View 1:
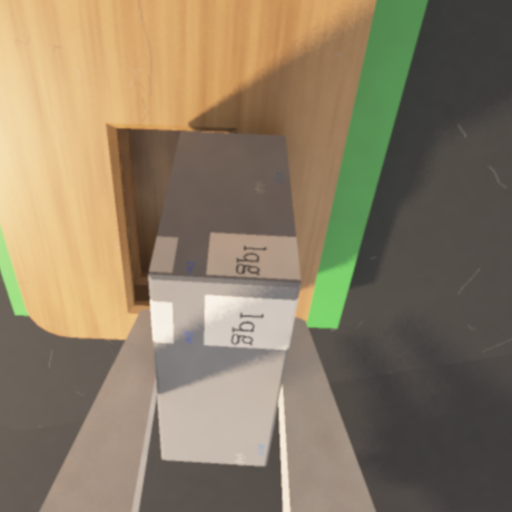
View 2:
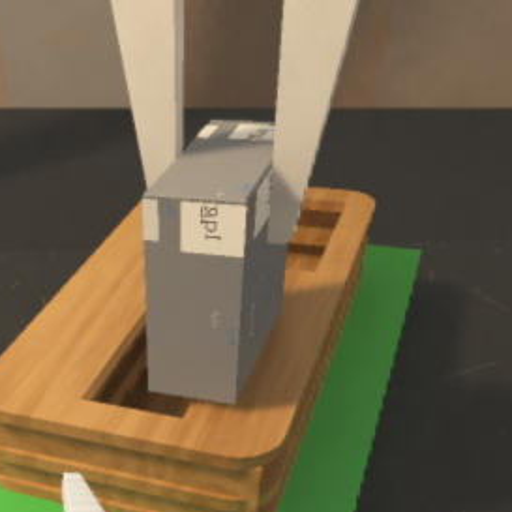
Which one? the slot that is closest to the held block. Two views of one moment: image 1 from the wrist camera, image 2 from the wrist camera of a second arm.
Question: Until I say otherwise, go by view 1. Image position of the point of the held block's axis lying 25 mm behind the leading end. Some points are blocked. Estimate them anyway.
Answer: x=224, y=287

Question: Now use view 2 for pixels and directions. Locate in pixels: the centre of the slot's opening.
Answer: x=168, y=352

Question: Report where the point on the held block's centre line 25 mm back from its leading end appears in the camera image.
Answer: x=221, y=272

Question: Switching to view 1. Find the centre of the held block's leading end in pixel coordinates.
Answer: x=227, y=231

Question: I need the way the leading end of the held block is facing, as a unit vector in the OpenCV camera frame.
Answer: [0.05, -0.69, 0.72]

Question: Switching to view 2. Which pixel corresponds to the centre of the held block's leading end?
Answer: x=219, y=348

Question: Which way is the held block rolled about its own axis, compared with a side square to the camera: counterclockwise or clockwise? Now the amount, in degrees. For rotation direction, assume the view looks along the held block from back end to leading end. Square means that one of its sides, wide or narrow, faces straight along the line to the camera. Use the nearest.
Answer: 15° clockwise

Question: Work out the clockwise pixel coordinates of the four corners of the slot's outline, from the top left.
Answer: x=157, y=301, x=238, y=312, x=182, y=414, x=89, y=396

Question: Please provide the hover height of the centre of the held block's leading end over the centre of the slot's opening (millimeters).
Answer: 2

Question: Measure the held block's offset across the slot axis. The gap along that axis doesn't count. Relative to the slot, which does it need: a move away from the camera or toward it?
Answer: away

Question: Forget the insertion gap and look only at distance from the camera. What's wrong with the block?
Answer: Too close to the camera.

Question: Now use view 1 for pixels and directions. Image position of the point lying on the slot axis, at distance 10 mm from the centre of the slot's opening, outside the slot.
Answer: x=171, y=255

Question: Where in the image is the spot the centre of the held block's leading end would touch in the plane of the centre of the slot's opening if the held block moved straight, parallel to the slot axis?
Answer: x=227, y=227

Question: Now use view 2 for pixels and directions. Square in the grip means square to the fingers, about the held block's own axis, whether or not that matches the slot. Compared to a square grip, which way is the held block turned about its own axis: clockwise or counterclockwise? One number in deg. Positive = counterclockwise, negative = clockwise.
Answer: 0

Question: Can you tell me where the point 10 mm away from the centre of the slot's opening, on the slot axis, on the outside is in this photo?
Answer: x=168, y=323

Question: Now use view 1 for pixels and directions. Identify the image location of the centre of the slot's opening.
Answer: x=174, y=234

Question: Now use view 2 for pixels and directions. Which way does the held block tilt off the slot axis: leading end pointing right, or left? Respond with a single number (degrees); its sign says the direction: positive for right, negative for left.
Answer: 1

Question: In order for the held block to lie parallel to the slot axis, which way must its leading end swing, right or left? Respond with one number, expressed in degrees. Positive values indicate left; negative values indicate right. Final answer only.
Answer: 1

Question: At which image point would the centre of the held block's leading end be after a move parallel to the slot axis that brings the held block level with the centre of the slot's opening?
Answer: x=218, y=354
